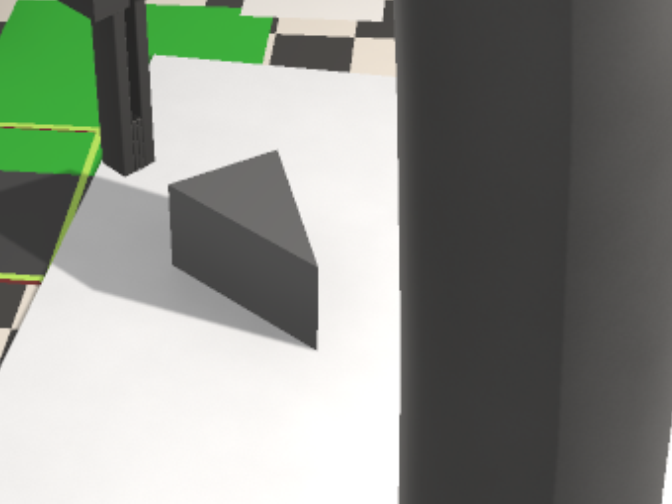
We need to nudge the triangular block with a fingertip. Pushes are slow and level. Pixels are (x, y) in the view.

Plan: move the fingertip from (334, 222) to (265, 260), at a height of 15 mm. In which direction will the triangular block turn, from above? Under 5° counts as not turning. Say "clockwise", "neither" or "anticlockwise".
clockwise
